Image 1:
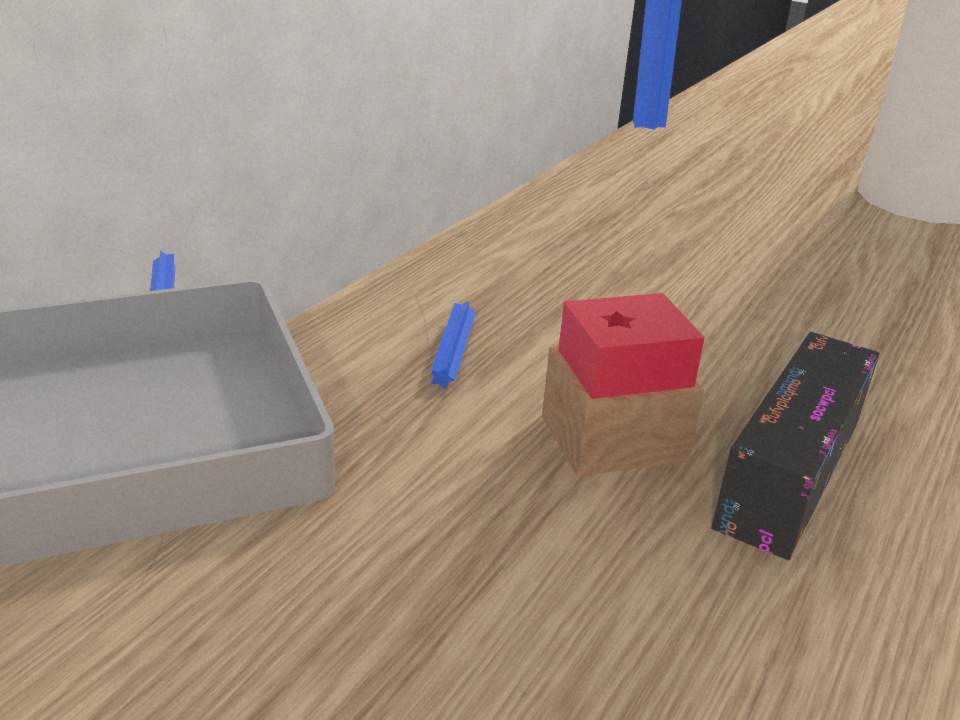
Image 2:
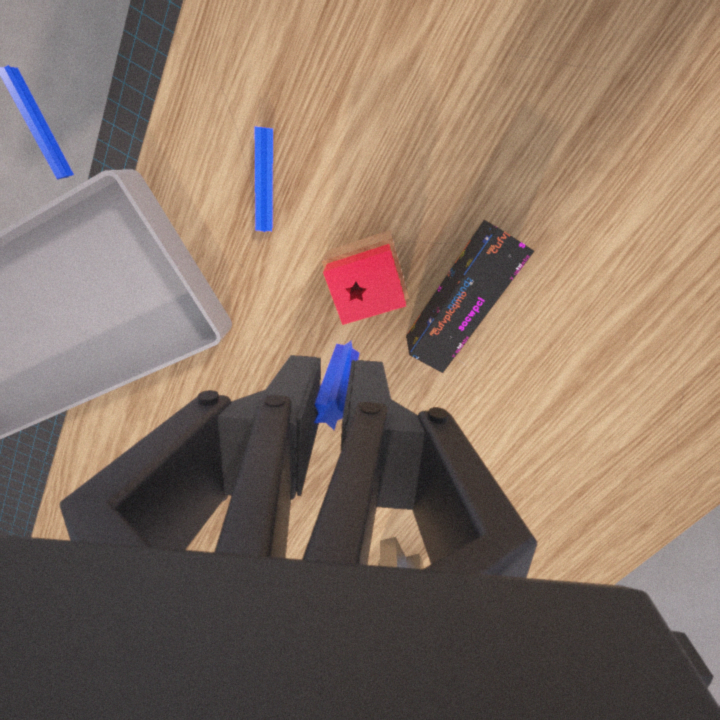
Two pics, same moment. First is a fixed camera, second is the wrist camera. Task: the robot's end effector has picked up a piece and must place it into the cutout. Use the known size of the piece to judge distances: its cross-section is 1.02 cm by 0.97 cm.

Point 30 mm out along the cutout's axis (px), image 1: [630, 239]
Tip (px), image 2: [346, 351]

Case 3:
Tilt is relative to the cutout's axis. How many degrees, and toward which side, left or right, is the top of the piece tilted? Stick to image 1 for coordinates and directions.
2 degrees, left

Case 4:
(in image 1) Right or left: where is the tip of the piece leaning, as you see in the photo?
right
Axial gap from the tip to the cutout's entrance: 68.9 mm
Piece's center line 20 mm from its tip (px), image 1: [655, 56]
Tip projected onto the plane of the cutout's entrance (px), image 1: [617, 326]

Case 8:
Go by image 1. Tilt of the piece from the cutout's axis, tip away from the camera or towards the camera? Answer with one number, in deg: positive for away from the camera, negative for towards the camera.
-6

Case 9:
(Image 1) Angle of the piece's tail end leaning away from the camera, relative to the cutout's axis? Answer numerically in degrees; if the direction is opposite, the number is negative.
6
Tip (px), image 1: [647, 126]
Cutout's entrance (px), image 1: [618, 320]

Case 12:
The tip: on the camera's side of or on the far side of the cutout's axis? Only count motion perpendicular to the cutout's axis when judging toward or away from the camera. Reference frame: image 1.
Camera's side

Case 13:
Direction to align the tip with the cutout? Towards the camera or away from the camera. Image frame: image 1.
Away
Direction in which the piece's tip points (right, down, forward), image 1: [-0.05, 0.91, 0.42]
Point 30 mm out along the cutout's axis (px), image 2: [353, 309]

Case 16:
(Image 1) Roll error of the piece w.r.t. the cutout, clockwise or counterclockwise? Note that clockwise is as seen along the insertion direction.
Clockwise
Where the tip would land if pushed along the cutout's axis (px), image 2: [354, 300]
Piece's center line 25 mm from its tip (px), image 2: [340, 373]
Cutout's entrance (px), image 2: [356, 292]

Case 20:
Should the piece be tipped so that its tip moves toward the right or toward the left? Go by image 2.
Its tip should move toward the left.

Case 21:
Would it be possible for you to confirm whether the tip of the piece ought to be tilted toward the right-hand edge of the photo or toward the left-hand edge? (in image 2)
It ought to be tilted toward the left-hand edge.
